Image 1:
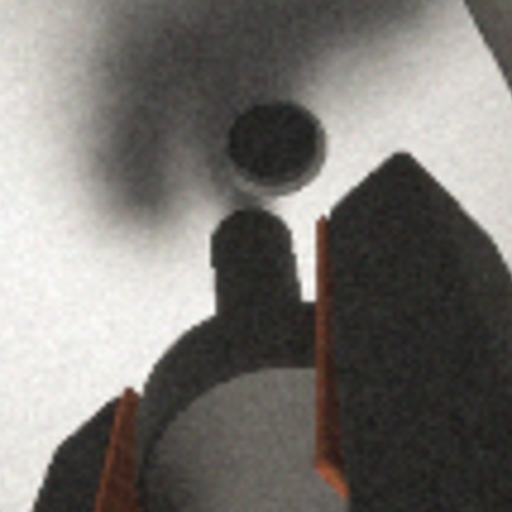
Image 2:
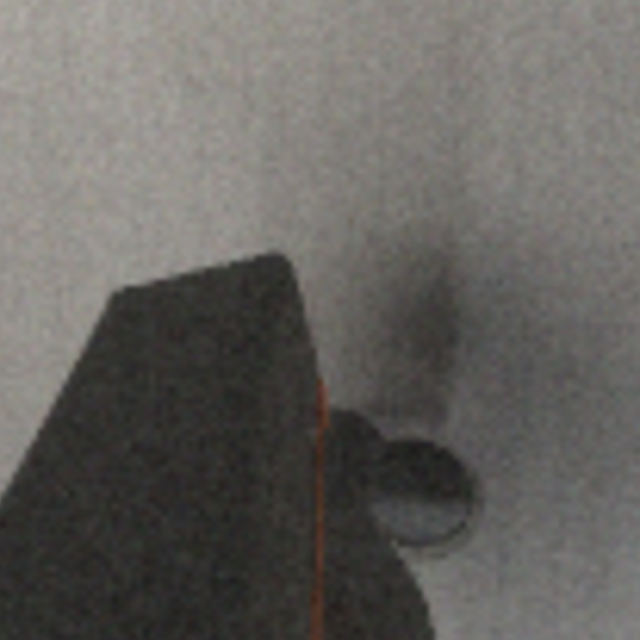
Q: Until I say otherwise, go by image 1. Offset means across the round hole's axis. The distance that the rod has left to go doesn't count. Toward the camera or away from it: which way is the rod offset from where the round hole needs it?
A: Away
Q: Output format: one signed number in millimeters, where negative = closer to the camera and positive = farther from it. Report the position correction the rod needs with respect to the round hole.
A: -5.3
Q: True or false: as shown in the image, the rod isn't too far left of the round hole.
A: False
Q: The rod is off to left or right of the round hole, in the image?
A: Left
